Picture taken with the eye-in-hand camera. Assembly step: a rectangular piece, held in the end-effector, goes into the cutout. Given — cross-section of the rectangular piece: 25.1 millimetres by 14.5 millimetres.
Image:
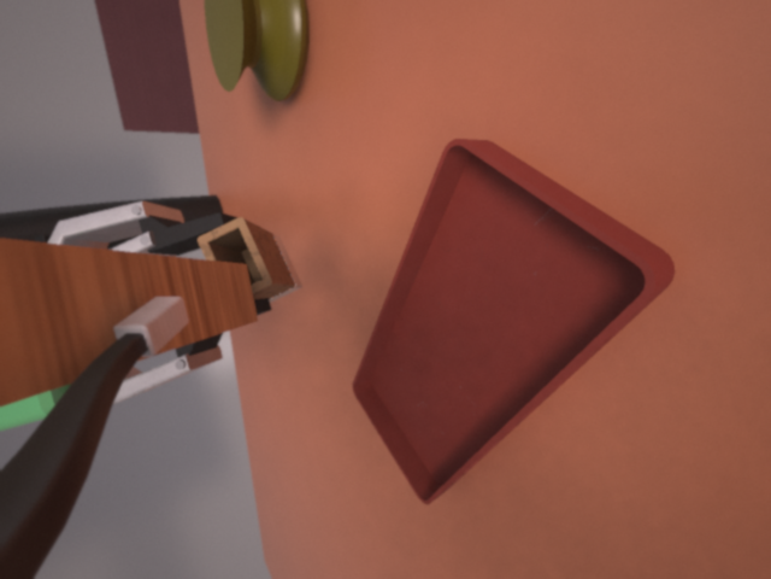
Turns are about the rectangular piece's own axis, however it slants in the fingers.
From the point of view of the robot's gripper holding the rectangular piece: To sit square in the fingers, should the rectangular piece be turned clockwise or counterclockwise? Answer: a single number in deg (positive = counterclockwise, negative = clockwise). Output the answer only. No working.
-10.2
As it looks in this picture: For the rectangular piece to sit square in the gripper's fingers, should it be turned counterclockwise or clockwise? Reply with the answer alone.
Clockwise
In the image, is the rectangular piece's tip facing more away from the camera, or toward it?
Away
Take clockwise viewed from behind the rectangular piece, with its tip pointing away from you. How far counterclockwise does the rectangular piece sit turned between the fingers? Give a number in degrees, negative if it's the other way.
10.2
